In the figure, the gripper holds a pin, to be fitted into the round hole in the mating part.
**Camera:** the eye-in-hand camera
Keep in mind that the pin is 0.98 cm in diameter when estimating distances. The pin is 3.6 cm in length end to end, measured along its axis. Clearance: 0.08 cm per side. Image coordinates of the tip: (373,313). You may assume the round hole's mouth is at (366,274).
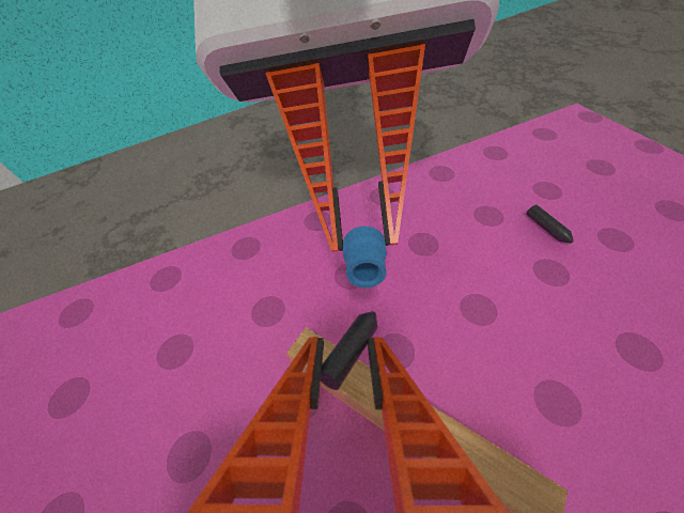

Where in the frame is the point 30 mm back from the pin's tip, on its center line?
(336,368)
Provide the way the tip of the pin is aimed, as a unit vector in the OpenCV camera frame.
[0.53, -0.55, 0.64]
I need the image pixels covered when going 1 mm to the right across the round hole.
2.3
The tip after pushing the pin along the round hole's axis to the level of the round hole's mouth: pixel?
(371,291)
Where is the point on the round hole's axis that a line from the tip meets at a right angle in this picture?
(368,295)
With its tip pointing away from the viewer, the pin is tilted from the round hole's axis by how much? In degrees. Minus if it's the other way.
4
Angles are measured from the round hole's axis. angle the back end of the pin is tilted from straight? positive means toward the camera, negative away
+4°
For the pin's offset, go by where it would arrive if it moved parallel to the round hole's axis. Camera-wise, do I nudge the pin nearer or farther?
nearer
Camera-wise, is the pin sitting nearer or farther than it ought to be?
farther
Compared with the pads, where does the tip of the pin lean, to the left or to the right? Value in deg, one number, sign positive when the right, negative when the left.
32
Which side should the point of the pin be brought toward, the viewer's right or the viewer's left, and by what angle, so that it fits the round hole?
The viewer's left, 31°
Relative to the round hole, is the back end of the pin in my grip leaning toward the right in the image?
No
